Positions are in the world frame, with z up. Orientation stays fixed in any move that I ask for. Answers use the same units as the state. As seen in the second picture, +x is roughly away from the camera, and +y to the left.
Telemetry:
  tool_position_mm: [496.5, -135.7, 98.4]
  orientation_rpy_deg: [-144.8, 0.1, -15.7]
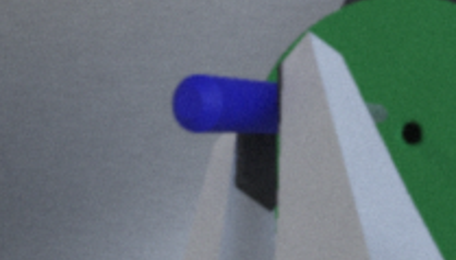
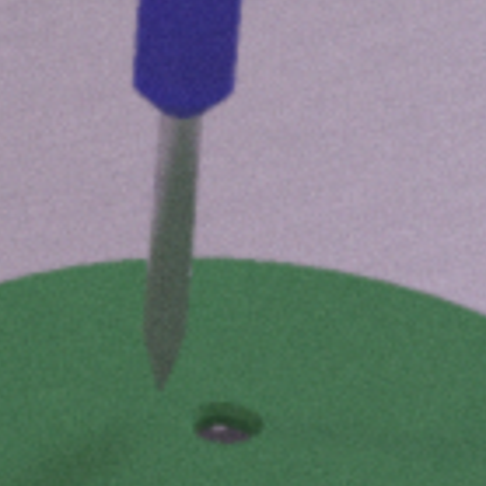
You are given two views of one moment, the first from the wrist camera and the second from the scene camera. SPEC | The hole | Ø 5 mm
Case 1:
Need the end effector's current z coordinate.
98.4
